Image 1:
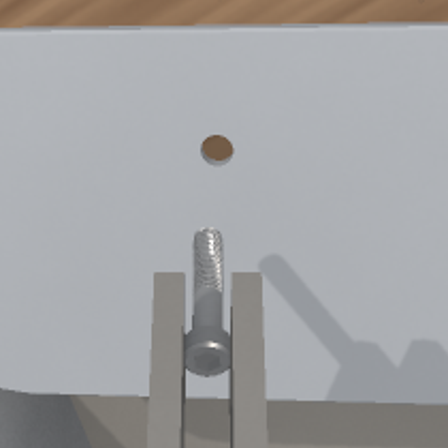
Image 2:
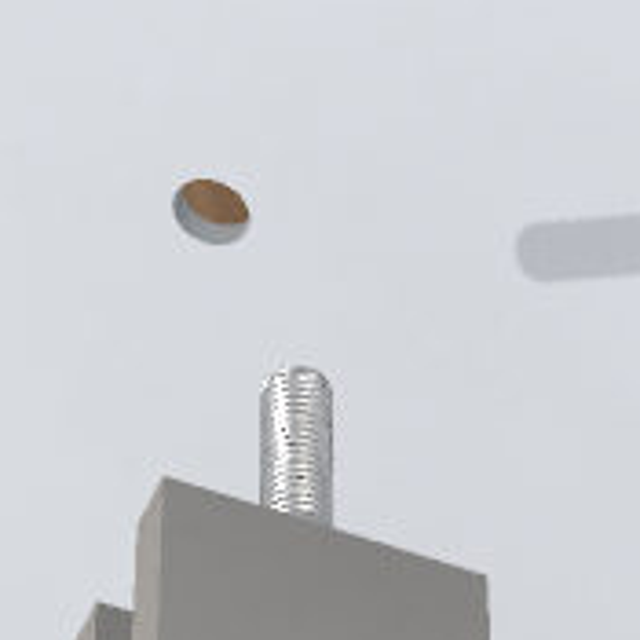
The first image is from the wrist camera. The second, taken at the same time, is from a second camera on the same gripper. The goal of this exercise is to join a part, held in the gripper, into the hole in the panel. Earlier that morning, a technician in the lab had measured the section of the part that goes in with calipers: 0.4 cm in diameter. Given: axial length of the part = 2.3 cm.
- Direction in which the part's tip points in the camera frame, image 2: [0.02, -0.78, 0.62]
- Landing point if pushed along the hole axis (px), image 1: (215, 205)
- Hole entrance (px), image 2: (211, 212)
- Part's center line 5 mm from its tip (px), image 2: (296, 454)
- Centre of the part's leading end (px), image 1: (208, 237)
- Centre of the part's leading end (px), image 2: (296, 391)
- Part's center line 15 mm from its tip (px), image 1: (207, 317)

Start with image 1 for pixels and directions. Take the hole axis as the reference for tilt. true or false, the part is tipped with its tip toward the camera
true

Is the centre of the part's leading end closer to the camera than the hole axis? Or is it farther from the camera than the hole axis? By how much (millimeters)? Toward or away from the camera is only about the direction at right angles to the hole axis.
8.0 mm farther

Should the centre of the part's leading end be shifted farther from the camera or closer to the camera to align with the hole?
Closer
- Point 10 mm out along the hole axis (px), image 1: (209, 182)

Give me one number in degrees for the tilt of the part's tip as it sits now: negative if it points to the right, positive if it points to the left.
+8°

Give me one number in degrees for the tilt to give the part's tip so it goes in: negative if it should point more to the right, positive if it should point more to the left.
-8°
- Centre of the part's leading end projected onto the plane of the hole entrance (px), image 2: (340, 280)
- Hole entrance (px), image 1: (216, 150)
